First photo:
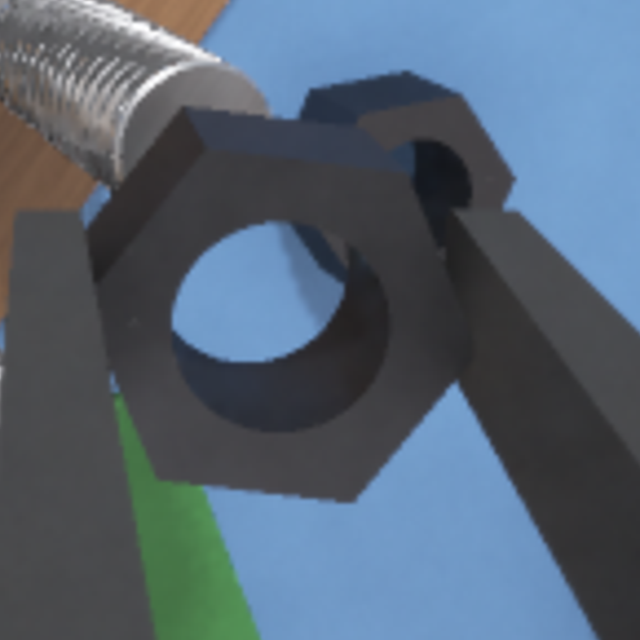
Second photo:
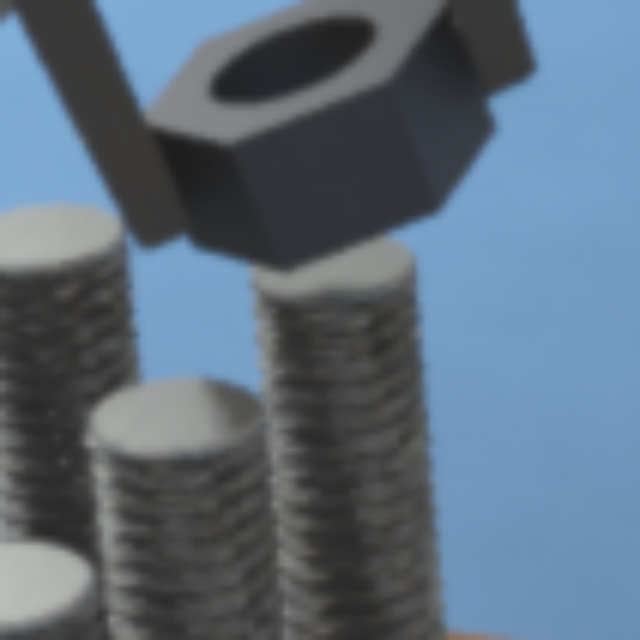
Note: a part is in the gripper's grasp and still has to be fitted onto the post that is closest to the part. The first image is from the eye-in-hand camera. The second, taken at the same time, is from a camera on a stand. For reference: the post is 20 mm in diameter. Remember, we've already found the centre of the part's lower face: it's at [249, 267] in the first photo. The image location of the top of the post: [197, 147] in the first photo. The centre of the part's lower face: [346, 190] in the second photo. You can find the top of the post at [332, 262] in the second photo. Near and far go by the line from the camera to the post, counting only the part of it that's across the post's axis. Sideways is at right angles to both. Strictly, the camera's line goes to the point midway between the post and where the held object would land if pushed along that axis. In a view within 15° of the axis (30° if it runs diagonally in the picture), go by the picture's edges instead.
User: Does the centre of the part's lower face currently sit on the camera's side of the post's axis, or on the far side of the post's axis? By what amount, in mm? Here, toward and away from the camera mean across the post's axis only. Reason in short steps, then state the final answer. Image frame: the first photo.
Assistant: The first photo: leading end at [249, 267], post at [197, 147]
The second photo: leading end at [346, 190], post at [332, 262]
Let g be the gap along the axis, d the offset away from the first photo's camera, and s the offset downward in the first photo
s ≈ 7.1 mm
In the first photo it looks 11.0 mm out along the axis: 0.49 g + 0.87 d - 0.03 s = 11.0
In the second photo it looks 7.9 mm out along the axis: 0.92 g - 0.17 d - 0.35 s = 7.9
Solving: g = 12.4 mm, d = 5.9 mm
So: 5.9 mm to the far side
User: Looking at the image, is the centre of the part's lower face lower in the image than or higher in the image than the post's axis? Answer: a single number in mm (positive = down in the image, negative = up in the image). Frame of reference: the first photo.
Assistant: 7.1
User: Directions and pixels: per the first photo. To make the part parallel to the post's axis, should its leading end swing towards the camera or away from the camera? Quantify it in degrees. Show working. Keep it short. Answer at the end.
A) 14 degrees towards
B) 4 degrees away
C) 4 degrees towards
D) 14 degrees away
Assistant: Leading end at [249, 267]
10 mm back along its center line: [266, 302]
If it were straight, that would be at [295, 303]
The difference has a component of 21.5 px towards the camera
At about 8.87 px/mm, that's 21.5 / 8.87 = 2.4 mm
Its rear end leans asin(2.4 / 10) = 14° that way, so its leading end points away from the camera
So: A
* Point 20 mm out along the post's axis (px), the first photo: [283, 204]
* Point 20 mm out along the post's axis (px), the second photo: [318, 100]
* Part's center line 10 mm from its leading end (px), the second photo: [314, 114]
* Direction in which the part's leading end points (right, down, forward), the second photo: [0.33, 0.84, 0.44]
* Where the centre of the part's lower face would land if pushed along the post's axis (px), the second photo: [354, 291]
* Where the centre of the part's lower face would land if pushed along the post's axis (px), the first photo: [198, 228]
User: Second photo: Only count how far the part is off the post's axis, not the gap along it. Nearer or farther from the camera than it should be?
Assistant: nearer
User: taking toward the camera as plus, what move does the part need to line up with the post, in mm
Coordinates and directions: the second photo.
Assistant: -9.0 mm
